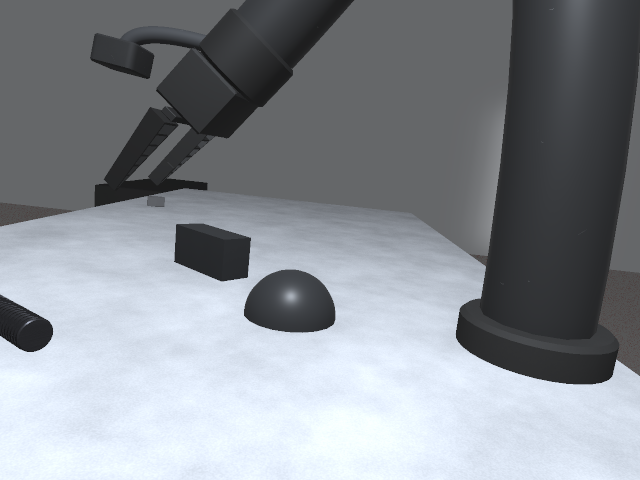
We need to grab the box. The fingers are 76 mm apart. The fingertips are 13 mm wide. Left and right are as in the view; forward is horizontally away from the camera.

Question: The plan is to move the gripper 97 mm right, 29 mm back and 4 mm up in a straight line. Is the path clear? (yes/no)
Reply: yes
